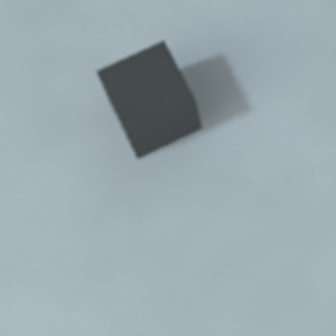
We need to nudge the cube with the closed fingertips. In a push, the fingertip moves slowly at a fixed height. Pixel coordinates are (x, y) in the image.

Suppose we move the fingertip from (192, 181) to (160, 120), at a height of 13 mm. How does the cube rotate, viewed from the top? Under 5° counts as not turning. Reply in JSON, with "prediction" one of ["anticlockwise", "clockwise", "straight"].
{"prediction": "straight"}

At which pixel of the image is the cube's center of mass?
(150, 100)

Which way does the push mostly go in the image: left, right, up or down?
up
